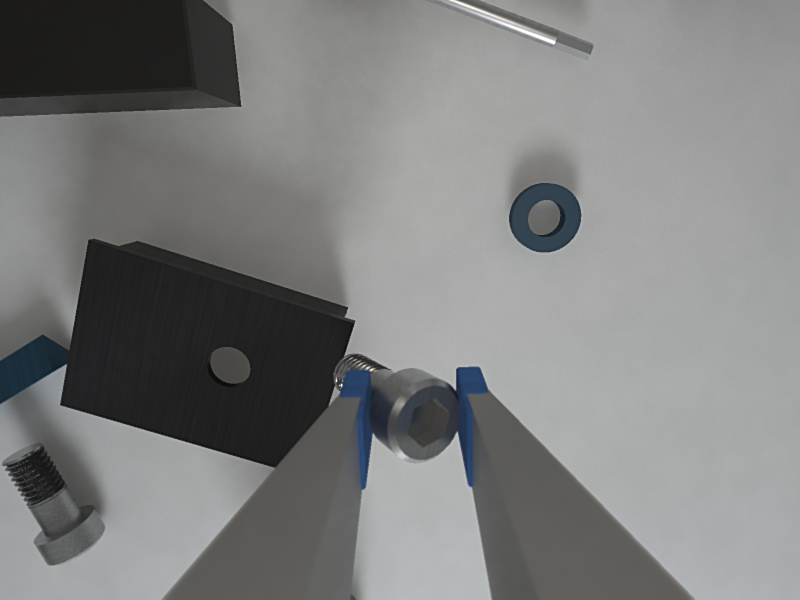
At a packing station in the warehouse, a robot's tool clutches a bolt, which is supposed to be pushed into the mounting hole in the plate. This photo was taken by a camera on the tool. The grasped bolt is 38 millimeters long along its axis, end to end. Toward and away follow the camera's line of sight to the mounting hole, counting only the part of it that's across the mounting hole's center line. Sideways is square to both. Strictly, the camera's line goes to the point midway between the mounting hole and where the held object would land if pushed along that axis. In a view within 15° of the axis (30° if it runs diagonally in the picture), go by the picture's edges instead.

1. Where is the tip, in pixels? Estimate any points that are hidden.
(352, 373)
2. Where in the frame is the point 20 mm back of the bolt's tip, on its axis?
(388, 396)
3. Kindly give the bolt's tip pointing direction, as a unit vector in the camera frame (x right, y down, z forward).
[-0.50, -0.15, 0.85]
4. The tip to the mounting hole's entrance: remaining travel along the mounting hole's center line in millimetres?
5.6 mm
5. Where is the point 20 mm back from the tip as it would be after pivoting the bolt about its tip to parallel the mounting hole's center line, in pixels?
(343, 406)
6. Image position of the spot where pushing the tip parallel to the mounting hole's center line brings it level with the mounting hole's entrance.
(354, 365)
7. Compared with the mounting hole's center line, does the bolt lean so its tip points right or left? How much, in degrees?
Left, 24 degrees
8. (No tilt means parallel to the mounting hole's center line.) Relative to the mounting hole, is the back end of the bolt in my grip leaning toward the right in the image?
Yes
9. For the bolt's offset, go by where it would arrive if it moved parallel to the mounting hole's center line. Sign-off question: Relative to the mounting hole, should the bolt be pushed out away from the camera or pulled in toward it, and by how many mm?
Out away from the camera, 18.8 mm
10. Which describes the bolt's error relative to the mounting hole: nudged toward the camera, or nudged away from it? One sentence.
It's nudged toward the camera.
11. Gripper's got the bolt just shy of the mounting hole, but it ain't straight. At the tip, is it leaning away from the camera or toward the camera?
Away
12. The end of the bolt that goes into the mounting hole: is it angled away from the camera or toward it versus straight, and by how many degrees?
Away from the camera, 20°
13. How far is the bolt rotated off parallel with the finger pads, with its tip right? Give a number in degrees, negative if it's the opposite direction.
-31
